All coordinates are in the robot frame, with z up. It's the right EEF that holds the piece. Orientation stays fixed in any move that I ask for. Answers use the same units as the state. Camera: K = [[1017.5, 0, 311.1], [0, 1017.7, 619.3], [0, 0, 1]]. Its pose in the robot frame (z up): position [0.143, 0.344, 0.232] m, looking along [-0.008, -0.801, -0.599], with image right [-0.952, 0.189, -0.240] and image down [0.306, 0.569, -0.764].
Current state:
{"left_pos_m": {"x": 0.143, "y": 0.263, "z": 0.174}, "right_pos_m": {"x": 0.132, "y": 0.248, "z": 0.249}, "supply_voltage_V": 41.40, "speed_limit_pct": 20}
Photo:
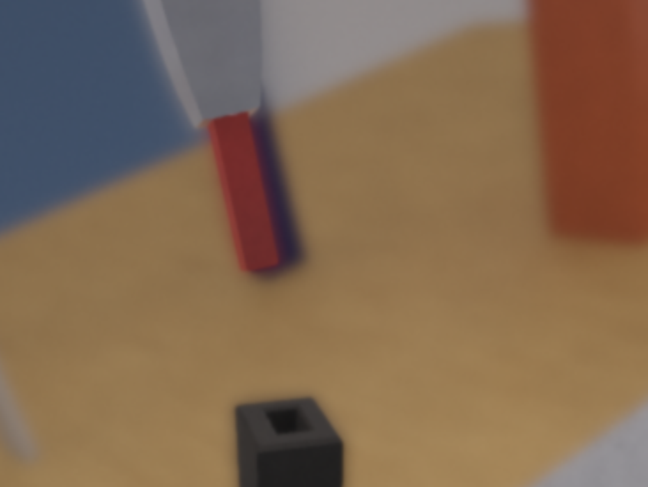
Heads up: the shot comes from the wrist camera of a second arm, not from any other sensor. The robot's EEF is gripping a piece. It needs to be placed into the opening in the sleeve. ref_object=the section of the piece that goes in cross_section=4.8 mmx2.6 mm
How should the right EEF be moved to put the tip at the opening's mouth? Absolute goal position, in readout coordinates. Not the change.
{"x": 0.133, "y": 0.246, "z": 0.235}
